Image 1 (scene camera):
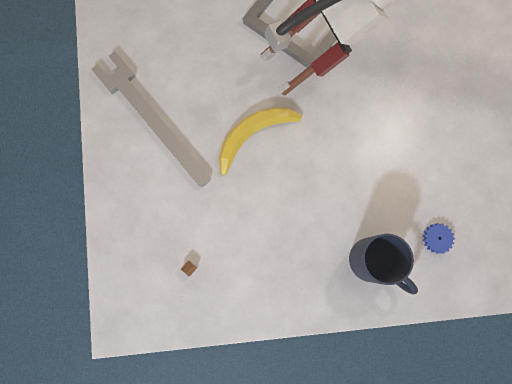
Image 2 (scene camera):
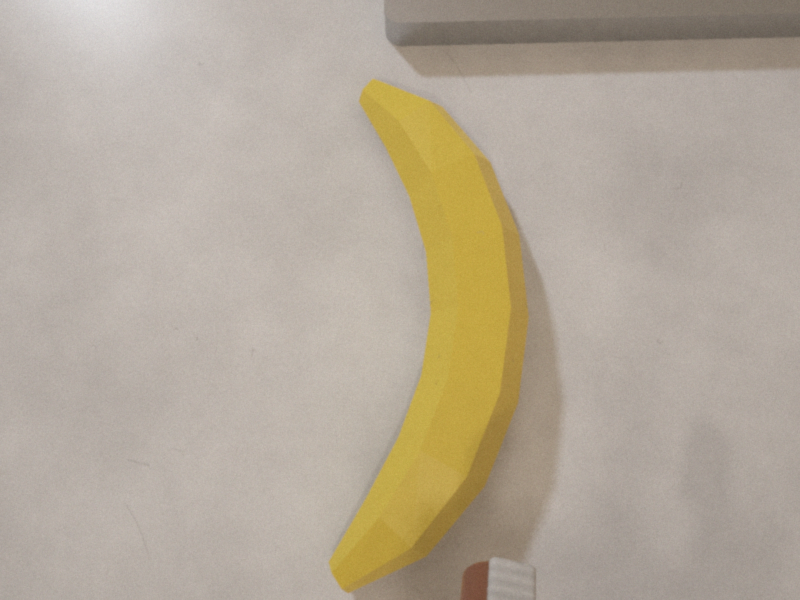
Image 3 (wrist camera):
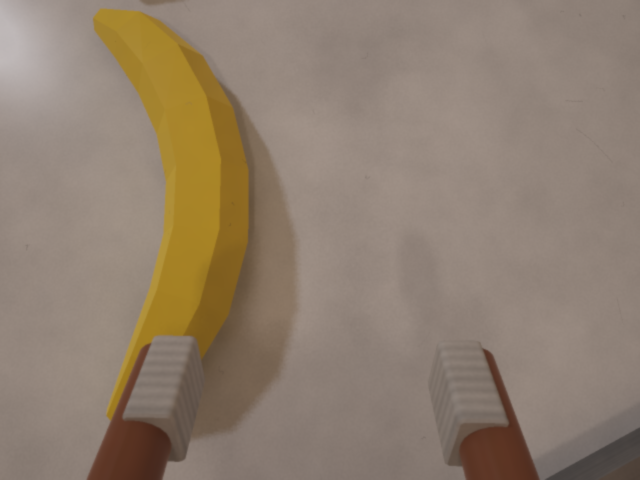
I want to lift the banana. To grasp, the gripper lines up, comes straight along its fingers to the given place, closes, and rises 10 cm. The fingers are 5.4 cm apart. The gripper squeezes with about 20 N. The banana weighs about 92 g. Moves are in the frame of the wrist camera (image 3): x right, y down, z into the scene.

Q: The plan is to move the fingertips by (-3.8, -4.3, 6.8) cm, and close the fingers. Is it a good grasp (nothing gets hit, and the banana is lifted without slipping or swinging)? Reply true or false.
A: true

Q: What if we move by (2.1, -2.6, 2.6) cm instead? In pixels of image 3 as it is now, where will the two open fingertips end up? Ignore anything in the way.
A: (296, 248) and (482, 251)

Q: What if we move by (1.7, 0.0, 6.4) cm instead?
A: (291, 314) and (436, 317)
